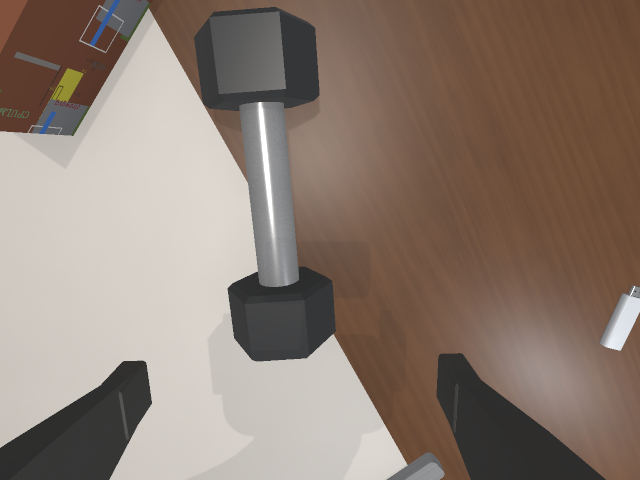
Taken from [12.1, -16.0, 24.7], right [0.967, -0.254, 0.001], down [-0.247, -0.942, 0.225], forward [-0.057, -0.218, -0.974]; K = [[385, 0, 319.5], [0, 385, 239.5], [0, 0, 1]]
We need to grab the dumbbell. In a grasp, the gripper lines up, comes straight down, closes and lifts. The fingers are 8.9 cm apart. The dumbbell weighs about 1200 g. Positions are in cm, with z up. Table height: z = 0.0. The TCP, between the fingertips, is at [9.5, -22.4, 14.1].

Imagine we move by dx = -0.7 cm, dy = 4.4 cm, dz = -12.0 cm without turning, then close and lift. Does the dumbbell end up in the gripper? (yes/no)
yes

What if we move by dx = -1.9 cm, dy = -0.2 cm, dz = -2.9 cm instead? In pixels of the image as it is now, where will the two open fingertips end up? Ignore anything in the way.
[137, 354] and [367, 349]

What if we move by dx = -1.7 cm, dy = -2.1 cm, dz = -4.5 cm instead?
[173, 372] and [376, 367]

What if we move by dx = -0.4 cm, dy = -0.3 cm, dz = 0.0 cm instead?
[141, 392] and [426, 386]

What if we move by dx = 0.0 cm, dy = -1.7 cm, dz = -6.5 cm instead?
[219, 334] and [403, 329]

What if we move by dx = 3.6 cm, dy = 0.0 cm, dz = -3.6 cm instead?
[274, 308] and [499, 303]

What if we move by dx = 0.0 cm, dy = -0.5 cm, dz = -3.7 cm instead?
[193, 340] and [412, 334]

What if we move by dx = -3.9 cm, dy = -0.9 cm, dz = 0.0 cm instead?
[44, 434] and [320, 428]

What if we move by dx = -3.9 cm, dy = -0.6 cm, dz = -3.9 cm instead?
[106, 362] and [319, 357]
